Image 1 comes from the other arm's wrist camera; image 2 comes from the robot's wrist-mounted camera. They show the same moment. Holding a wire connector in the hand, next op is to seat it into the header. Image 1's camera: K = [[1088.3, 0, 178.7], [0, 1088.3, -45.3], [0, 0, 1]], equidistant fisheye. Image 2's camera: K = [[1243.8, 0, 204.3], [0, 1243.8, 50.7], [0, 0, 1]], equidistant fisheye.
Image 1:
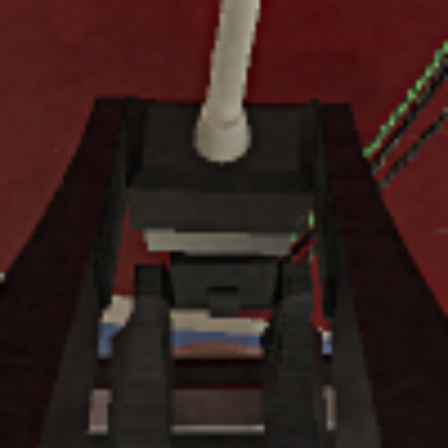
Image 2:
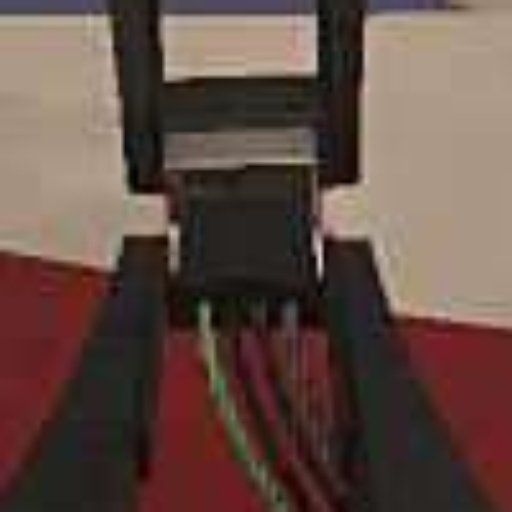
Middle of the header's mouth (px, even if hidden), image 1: (219, 223)
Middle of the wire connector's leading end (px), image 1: (224, 247)
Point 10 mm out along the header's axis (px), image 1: (218, 252)
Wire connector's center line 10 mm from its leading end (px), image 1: (223, 273)
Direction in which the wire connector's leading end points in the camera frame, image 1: [-0.02, -0.62, -0.79]
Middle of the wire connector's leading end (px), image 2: (246, 217)
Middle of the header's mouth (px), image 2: (240, 194)
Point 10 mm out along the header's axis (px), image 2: (239, 237)
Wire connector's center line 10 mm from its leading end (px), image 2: (246, 263)
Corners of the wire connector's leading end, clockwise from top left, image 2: (181, 196), (311, 197), (310, 237), (182, 237)
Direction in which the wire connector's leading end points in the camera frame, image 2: [0.03, -0.39, 0.92]
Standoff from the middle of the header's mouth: 6.6 mm
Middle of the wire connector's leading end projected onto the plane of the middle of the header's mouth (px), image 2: (246, 189)
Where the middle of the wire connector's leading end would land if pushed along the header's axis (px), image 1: (224, 228)
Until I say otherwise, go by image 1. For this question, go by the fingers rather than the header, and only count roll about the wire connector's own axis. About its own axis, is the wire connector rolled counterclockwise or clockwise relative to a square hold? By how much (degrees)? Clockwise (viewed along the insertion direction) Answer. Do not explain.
0.0°
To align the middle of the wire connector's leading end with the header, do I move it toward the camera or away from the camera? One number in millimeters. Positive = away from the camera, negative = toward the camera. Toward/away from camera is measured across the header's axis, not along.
0.6
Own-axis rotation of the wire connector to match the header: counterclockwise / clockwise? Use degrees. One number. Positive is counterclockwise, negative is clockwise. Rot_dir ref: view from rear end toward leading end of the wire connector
2.6
